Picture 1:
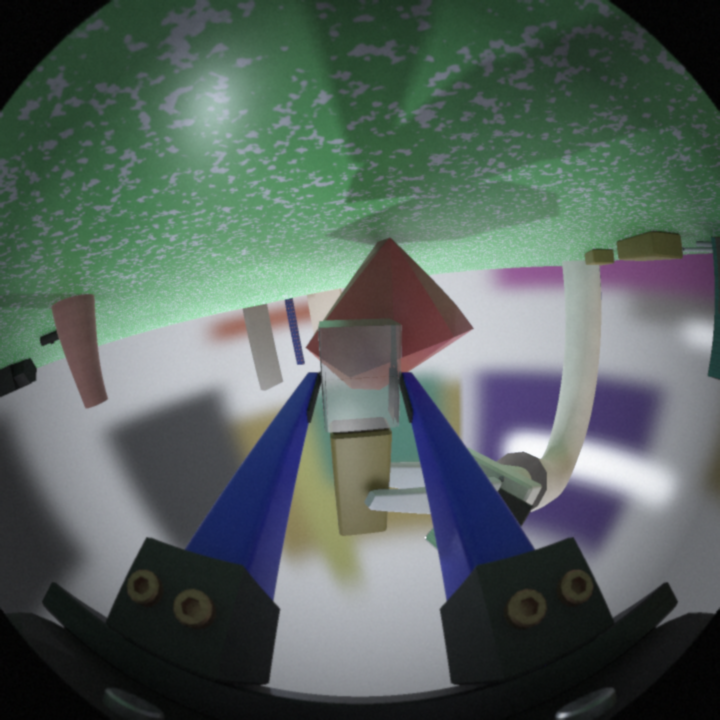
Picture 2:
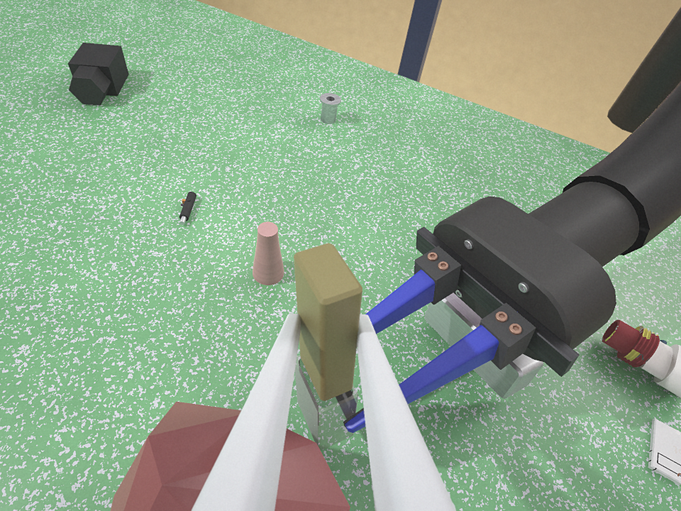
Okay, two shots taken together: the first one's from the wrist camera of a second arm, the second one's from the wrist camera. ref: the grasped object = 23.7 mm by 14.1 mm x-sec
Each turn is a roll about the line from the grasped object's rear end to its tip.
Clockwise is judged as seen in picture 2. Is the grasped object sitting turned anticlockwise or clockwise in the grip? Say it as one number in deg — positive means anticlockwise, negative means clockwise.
25

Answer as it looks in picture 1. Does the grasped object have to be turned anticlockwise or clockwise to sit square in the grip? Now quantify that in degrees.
25° anticlockwise

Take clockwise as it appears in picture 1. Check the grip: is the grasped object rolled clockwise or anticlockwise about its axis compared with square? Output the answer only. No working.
clockwise
